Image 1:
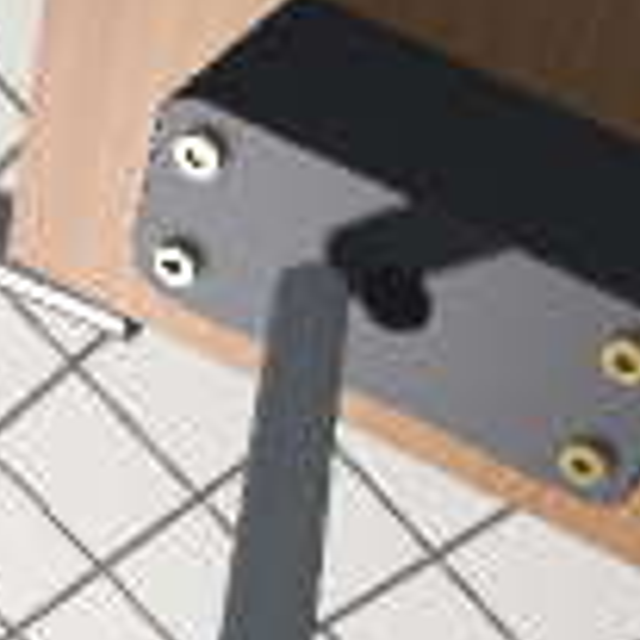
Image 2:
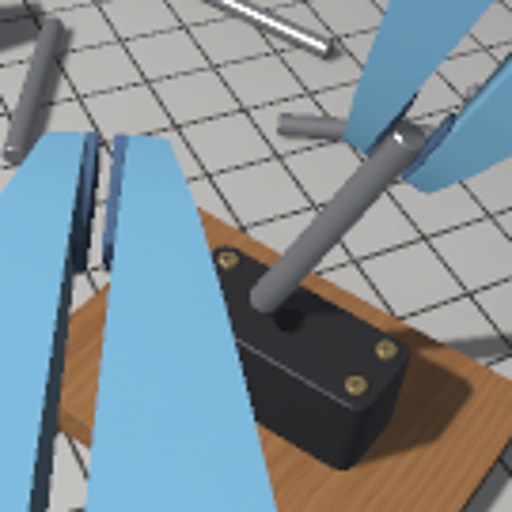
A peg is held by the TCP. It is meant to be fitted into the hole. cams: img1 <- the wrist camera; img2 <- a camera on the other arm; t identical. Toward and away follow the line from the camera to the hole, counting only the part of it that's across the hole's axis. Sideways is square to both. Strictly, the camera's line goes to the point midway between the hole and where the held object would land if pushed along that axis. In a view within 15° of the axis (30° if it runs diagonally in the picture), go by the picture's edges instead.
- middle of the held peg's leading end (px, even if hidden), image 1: [311, 292]
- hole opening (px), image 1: [395, 298]
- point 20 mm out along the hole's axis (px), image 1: [304, 407]
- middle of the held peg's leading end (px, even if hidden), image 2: [262, 300]
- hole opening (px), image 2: [290, 320]
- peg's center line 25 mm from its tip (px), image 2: [310, 247]
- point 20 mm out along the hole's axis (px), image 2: [300, 263]
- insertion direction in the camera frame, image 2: [-0.07, 0.82, 0.56]
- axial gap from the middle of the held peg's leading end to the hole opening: 3.1 mm
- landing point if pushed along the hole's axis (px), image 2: [261, 308]
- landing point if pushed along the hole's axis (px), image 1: [325, 276]
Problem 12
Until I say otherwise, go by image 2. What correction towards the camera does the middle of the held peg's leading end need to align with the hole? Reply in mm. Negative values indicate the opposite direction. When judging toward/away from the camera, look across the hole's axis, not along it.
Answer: 2.2
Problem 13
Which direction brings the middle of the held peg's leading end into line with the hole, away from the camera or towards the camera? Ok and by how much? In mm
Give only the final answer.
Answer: 2.2 mm towards
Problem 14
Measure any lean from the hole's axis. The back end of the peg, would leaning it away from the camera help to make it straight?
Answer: Yes
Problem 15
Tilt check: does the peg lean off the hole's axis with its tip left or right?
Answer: left
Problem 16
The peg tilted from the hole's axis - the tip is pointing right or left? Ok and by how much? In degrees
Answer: 20° left
